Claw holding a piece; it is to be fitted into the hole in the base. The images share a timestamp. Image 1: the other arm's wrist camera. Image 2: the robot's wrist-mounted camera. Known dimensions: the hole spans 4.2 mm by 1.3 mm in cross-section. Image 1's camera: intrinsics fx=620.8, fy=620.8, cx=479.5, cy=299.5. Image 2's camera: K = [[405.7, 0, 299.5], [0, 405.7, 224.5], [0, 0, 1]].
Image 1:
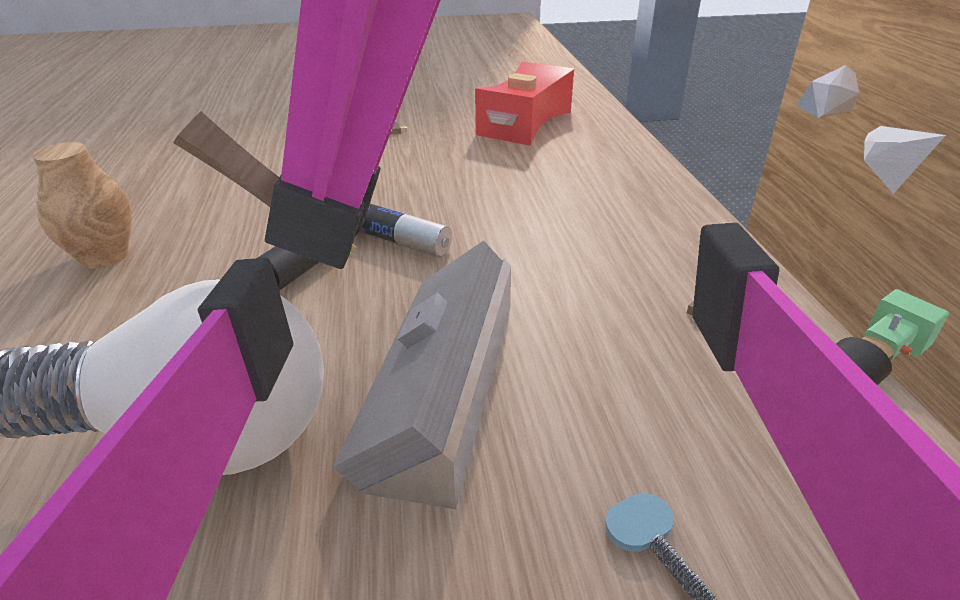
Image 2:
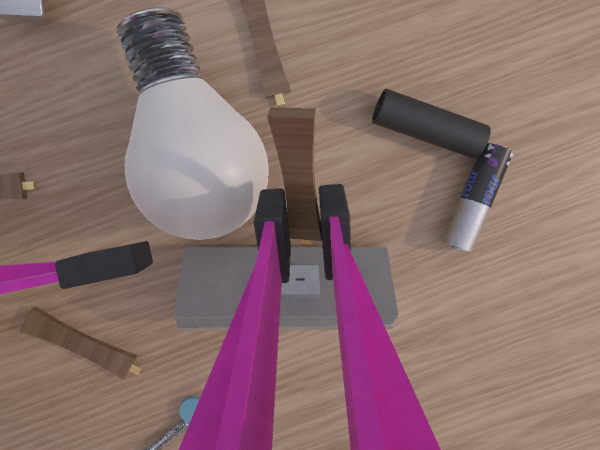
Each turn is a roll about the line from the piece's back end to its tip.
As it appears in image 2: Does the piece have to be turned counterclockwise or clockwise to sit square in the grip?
Counterclockwise
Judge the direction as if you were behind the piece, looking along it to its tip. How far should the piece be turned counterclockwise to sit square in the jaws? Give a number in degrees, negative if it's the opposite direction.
10.4
